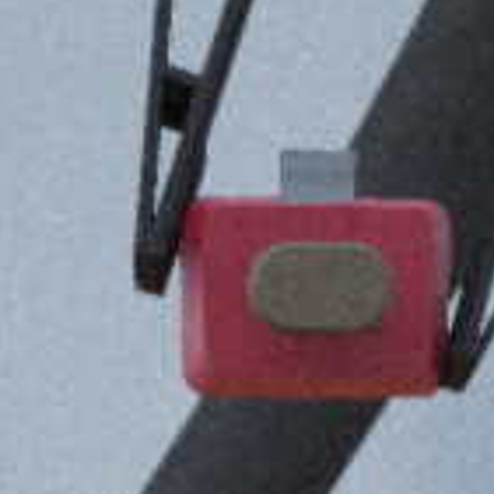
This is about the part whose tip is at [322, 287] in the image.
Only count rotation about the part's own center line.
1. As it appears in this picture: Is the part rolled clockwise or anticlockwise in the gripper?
Anticlockwise
